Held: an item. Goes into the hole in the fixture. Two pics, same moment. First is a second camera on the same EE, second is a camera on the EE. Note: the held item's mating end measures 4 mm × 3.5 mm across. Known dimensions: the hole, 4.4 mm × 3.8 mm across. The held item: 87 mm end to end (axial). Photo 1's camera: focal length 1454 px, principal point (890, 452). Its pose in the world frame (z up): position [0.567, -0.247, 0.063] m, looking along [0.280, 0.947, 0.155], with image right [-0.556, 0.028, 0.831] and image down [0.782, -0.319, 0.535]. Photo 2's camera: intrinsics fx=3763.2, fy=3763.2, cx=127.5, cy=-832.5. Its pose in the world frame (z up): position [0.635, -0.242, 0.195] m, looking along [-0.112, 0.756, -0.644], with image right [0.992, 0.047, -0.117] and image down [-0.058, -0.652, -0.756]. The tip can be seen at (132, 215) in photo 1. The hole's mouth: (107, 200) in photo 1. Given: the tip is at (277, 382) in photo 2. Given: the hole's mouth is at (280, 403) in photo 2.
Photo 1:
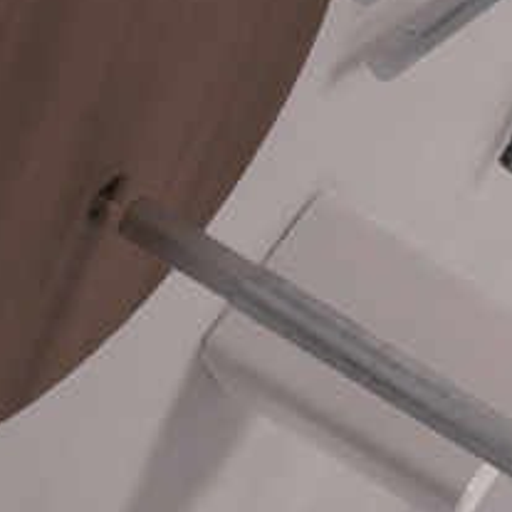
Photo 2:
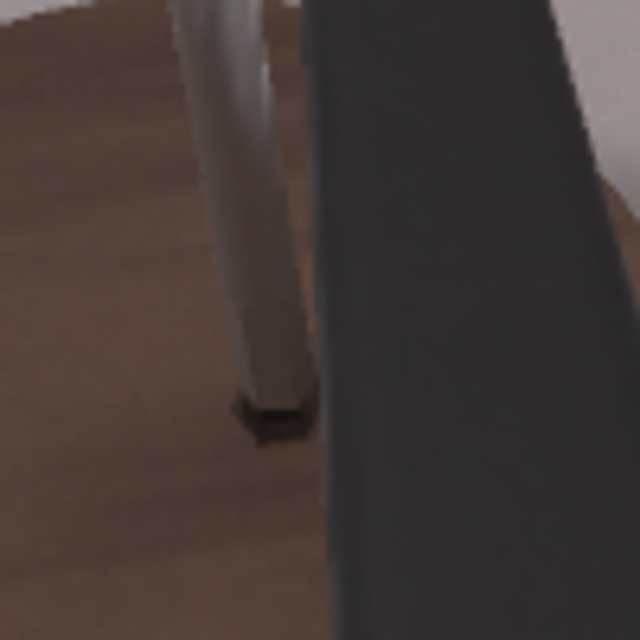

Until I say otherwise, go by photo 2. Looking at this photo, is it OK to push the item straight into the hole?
Not yet. Roll the item 6° counterclockwise, as seen from its rear end. Then push it straight in.

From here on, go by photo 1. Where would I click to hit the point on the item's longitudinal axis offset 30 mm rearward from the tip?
(472, 424)

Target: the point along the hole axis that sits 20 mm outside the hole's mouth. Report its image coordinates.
(338, 341)

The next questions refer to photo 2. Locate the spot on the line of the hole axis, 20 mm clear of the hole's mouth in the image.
(243, 178)

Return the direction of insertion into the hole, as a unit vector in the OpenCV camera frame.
[0.12, 0.76, 0.64]

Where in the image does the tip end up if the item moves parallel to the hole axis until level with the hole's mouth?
(281, 404)

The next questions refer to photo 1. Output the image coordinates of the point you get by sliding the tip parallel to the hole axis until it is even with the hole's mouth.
(107, 200)
